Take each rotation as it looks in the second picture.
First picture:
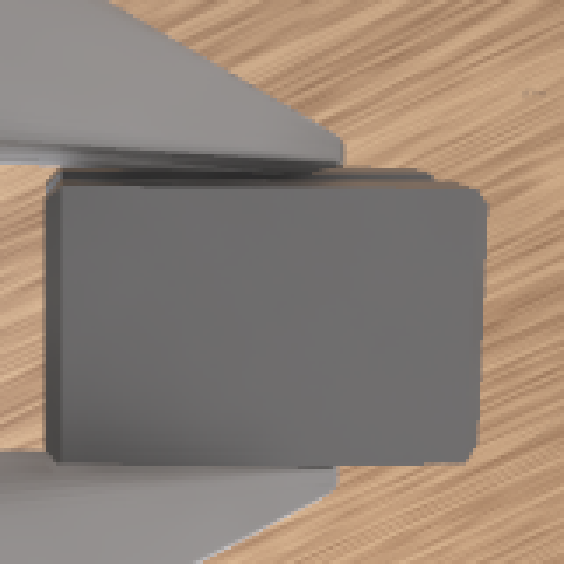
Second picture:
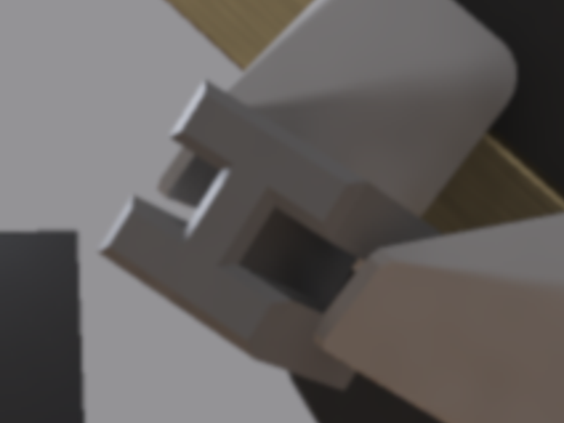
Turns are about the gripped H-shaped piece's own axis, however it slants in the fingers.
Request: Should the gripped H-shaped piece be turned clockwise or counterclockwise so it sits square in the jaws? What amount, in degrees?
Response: clockwise, 10°

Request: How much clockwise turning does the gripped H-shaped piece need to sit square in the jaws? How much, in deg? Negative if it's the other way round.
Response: +10
